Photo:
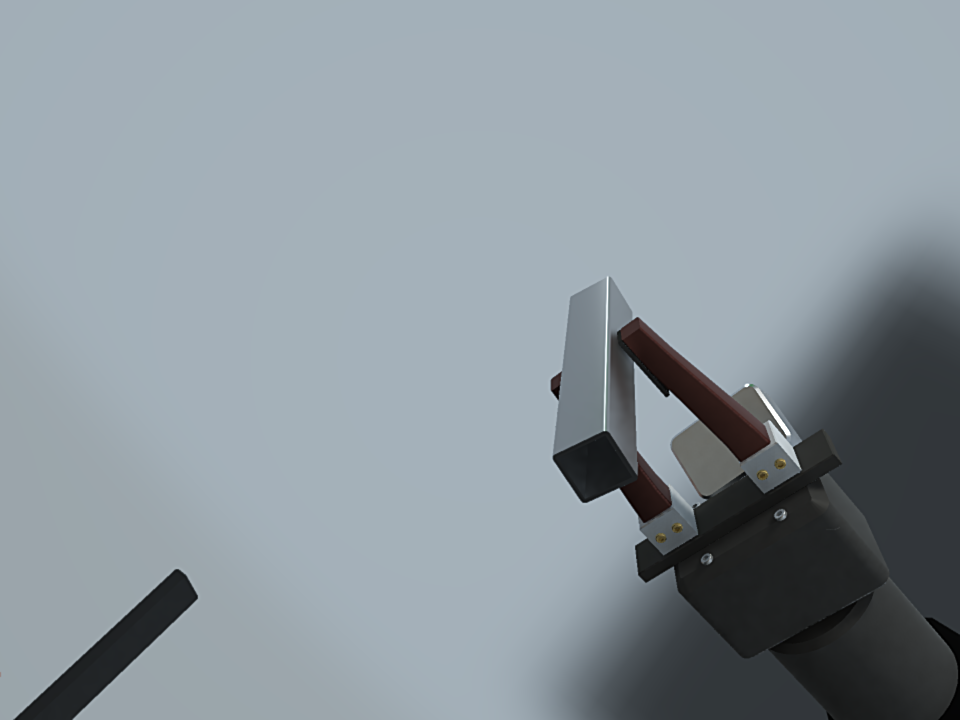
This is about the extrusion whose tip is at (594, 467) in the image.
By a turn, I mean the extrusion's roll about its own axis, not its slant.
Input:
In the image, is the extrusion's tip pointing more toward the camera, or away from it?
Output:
toward
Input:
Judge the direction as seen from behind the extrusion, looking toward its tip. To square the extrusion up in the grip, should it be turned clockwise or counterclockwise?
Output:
clockwise
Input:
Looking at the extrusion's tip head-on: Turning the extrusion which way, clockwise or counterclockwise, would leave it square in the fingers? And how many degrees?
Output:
8.5 deg counterclockwise
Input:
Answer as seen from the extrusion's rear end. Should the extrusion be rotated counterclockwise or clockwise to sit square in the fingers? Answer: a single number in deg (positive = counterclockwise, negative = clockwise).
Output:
-8.5
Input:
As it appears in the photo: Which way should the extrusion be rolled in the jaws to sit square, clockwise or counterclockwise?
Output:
counterclockwise
